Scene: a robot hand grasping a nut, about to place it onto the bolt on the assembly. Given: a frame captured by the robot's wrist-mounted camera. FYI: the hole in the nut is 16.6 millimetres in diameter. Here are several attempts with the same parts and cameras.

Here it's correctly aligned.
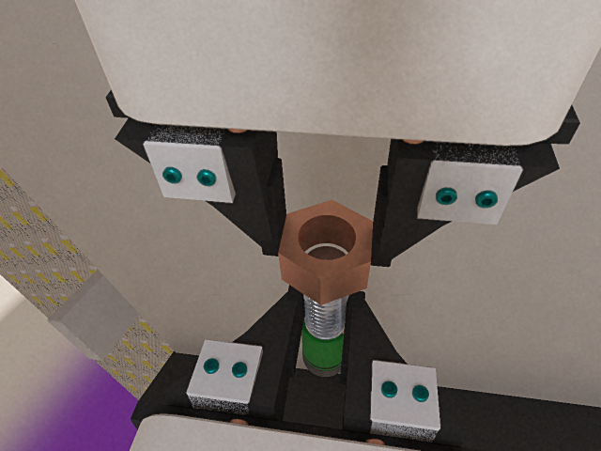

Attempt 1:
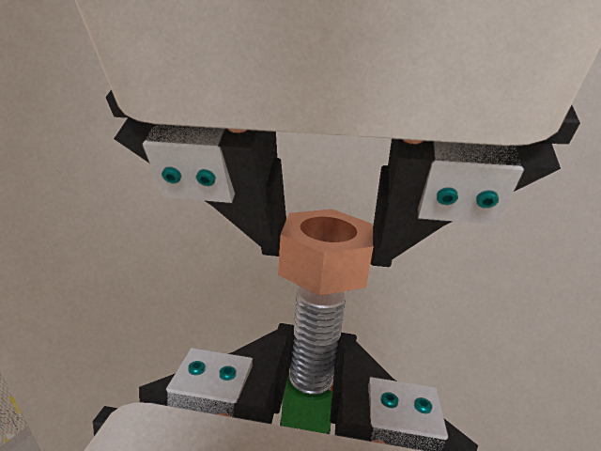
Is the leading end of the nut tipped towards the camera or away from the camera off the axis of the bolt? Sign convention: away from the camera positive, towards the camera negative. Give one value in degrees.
0

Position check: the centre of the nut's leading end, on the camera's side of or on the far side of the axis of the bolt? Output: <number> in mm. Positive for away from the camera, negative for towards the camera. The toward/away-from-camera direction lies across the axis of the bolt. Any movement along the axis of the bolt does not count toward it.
-0.1

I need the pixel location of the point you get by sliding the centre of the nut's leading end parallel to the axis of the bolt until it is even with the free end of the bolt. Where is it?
(321, 291)

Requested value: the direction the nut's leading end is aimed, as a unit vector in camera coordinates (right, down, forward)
[-0.08, 0.90, 0.44]

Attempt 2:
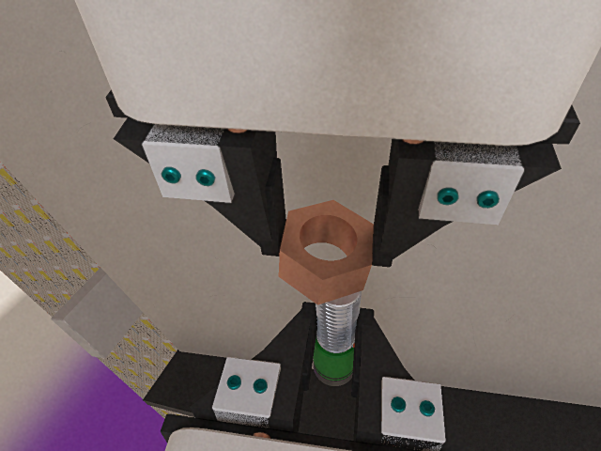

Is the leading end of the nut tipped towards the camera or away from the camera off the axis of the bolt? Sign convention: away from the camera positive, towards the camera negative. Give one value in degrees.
0

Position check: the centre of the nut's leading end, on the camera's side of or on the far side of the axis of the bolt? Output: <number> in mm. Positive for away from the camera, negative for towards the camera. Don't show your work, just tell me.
-0.5

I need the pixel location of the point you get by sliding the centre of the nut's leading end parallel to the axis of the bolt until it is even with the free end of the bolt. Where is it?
(323, 286)

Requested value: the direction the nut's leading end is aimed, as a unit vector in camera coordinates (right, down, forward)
[-0.07, 0.64, 0.77]

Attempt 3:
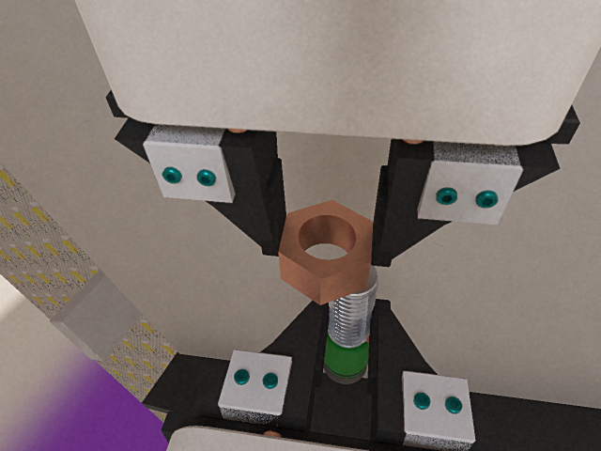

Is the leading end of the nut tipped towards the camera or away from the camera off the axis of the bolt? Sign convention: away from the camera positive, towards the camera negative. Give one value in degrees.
-1

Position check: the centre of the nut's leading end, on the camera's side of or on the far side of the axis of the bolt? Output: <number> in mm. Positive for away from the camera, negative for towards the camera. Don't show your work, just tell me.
1.5

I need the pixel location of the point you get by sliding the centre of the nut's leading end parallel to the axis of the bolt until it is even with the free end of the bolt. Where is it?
(325, 268)

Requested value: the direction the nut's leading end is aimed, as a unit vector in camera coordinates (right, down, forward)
[0.02, 0.66, 0.75]

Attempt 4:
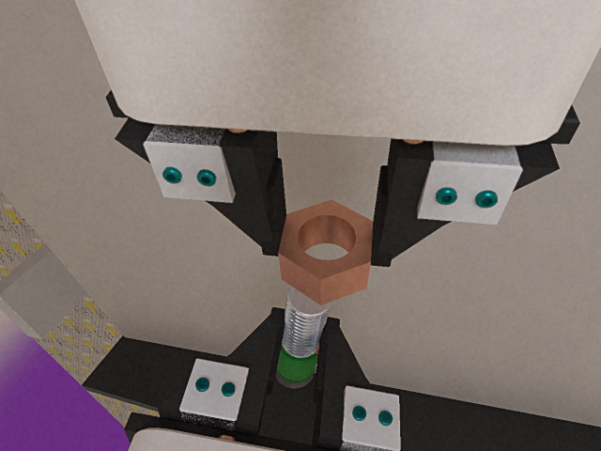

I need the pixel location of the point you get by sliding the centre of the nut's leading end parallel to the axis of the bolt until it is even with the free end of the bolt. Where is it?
(318, 296)

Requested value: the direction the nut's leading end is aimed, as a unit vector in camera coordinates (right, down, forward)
[0.04, 0.65, 0.76]
